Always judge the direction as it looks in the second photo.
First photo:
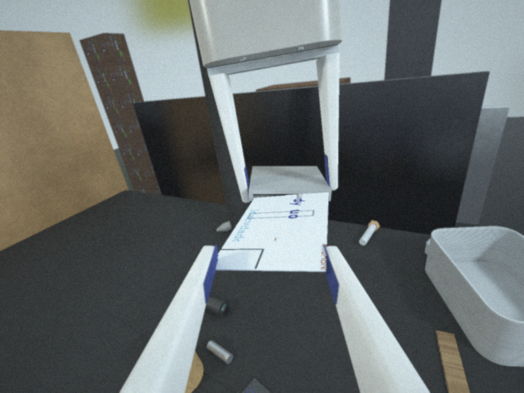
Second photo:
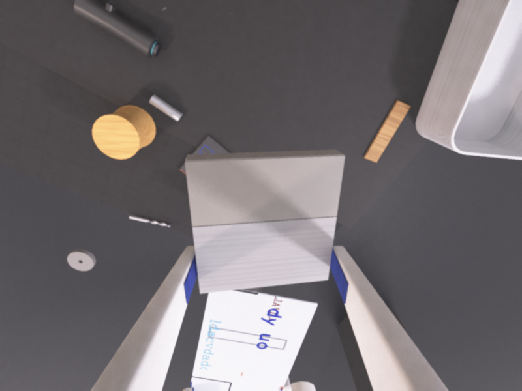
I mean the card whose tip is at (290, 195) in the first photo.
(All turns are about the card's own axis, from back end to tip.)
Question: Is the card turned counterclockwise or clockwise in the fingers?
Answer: clockwise

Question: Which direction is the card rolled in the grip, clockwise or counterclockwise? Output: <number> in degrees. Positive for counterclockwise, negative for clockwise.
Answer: -10
